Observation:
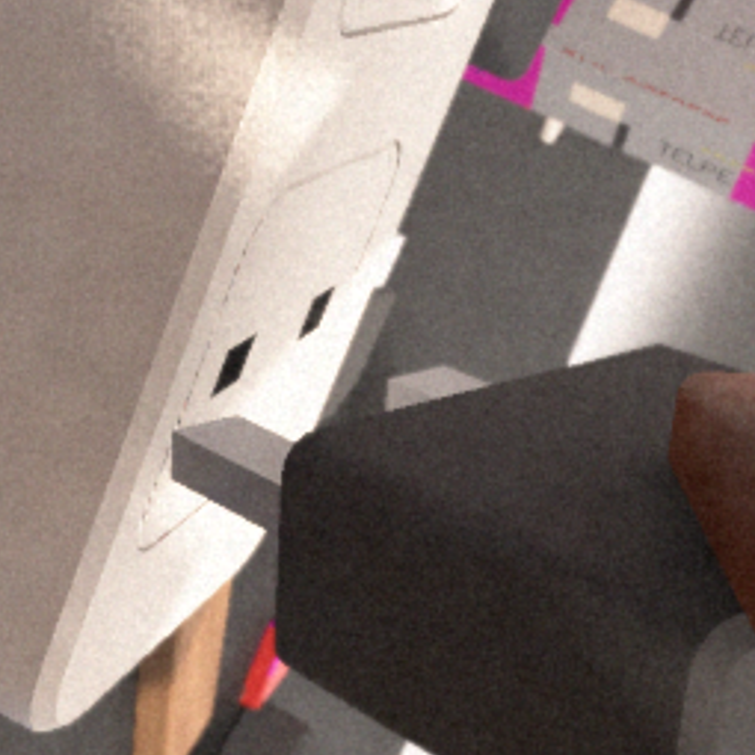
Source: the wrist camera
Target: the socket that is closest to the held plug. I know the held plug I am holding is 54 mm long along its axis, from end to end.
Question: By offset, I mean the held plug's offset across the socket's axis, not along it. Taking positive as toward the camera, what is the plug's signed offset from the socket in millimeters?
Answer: +14 mm
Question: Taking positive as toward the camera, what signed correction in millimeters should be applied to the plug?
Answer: -14 mm
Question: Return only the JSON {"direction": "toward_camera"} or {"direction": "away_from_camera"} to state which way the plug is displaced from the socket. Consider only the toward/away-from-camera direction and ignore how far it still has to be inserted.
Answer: {"direction": "toward_camera"}
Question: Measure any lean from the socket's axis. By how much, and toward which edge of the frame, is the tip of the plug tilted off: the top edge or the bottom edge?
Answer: 2° toward the bottom edge
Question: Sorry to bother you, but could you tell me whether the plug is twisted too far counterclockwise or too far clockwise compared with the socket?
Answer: Counterclockwise
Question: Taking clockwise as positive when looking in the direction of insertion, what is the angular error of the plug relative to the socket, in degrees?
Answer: -9°
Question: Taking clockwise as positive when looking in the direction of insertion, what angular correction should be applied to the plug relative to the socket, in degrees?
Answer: 9°
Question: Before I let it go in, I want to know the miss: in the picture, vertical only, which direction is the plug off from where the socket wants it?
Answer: Down
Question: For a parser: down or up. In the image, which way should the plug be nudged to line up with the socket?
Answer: up
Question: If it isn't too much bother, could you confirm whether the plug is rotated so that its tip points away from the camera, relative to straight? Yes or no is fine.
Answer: Yes
